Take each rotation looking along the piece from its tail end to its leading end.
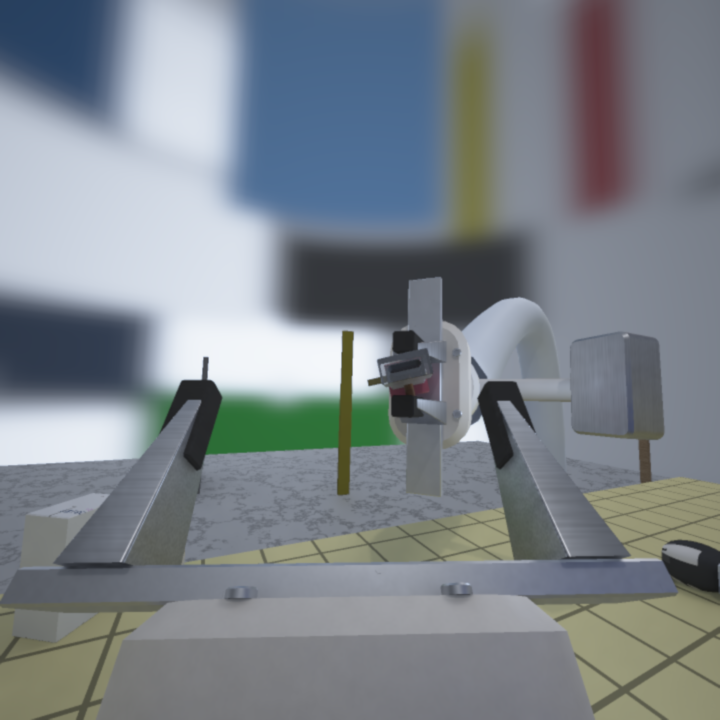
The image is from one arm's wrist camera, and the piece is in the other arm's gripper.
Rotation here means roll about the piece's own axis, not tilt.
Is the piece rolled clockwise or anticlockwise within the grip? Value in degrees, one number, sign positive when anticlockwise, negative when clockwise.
-14

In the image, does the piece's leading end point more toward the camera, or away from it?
Toward

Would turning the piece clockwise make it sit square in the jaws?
No
